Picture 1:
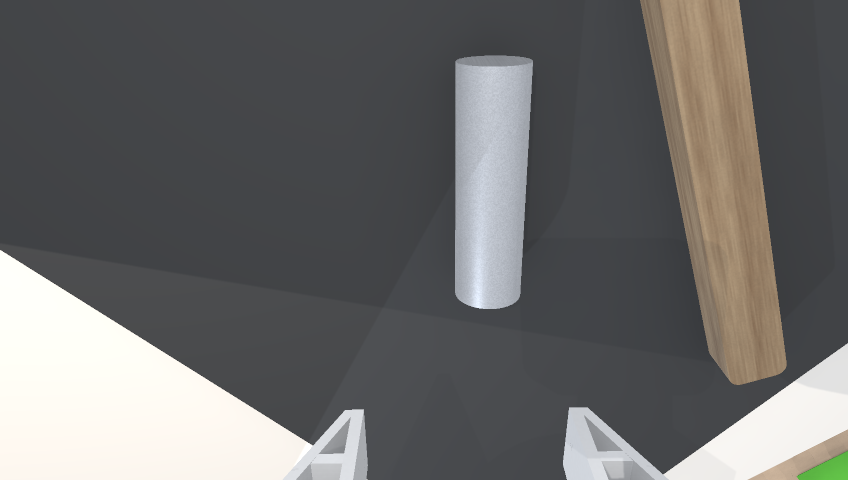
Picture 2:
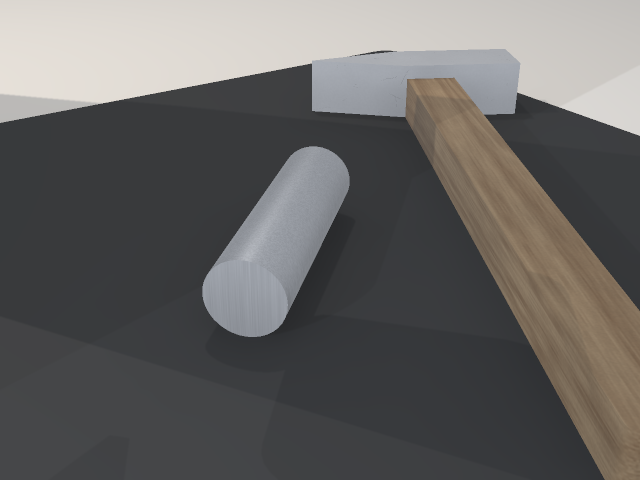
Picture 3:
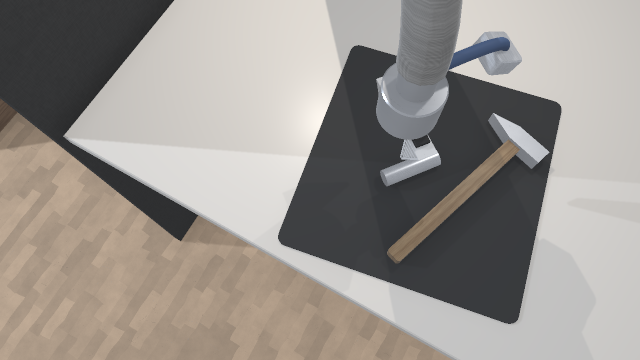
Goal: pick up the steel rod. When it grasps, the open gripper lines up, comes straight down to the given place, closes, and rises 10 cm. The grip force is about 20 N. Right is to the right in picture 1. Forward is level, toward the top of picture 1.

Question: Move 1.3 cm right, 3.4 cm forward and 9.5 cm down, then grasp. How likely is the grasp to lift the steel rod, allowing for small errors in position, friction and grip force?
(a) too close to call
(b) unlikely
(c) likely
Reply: c

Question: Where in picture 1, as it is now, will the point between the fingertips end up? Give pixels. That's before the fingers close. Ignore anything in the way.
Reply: (489, 168)

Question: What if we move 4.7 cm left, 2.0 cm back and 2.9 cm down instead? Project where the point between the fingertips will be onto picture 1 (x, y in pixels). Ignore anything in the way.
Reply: (293, 418)

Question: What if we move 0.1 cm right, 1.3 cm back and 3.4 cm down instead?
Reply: (460, 386)
